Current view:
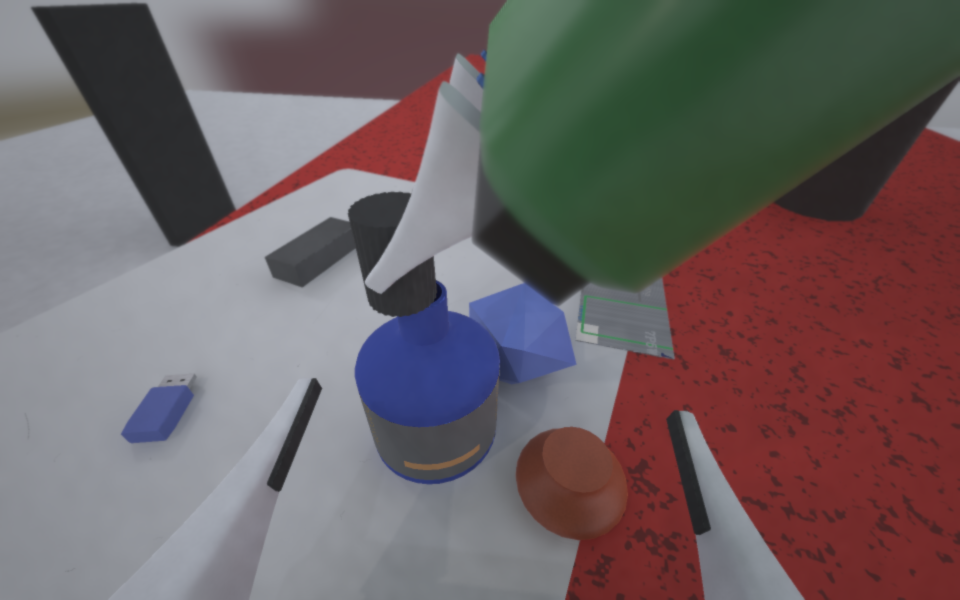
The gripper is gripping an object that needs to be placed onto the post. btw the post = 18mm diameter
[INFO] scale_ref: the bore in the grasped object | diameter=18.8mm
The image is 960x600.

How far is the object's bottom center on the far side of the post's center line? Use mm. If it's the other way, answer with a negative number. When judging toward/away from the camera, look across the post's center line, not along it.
0
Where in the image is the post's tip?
[420, 292]
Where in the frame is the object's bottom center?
[402, 294]
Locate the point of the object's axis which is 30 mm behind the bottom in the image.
[389, 213]
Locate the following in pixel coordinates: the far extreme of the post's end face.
[417, 277]
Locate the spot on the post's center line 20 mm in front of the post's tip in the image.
[414, 241]
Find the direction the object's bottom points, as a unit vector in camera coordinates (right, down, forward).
[0.00, 0.77, 0.63]
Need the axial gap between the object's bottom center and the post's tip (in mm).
0 mm
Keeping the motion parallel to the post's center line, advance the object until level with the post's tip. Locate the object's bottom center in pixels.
[402, 294]
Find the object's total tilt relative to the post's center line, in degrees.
0 deg
